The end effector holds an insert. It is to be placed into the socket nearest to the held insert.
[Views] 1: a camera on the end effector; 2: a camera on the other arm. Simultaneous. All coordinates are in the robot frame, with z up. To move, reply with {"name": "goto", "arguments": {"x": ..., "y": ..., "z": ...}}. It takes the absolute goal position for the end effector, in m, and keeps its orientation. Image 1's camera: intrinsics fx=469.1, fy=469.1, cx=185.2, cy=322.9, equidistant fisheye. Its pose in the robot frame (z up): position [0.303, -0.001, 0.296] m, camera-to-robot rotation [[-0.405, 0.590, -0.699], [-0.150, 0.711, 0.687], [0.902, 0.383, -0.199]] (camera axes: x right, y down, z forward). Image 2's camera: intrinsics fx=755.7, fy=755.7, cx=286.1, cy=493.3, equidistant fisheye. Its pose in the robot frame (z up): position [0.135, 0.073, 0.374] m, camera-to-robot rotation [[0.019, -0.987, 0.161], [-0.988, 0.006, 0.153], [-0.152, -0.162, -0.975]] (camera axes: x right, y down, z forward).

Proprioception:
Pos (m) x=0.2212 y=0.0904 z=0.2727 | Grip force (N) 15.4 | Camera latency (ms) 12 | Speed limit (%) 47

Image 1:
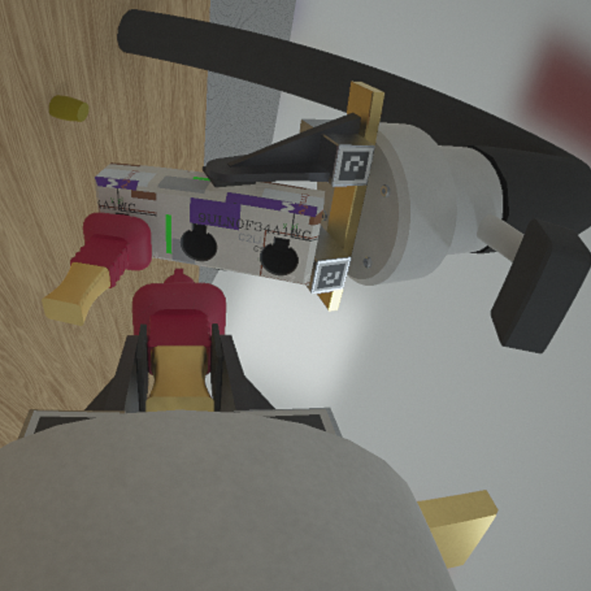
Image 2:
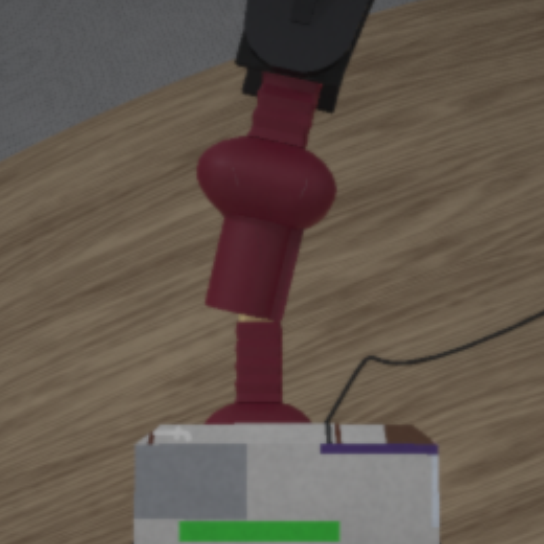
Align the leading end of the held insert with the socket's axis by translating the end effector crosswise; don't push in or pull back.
{"name": "goto", "arguments": {"x": 0.2213, "y": 0.0877, "z": 0.2722}}
